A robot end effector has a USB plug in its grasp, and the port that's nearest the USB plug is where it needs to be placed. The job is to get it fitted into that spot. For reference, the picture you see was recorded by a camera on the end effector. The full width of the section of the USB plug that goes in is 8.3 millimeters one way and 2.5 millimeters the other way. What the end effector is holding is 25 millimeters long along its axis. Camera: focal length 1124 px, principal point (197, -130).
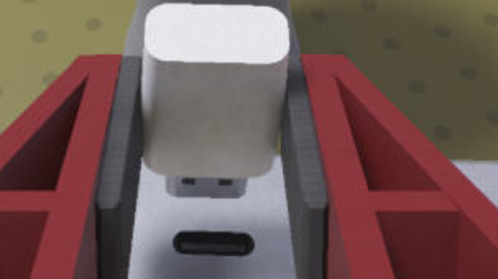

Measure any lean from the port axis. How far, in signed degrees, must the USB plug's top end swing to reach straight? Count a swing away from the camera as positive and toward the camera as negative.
+2°

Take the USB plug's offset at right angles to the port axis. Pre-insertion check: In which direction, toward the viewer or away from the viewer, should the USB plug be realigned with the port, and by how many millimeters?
Toward the viewer, 2.2 mm

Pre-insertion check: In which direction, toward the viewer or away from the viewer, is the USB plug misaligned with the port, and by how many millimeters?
Away from the viewer, 2.2 mm

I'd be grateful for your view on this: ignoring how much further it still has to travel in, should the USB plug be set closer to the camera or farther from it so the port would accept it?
closer

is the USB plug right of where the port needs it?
no

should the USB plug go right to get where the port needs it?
yes
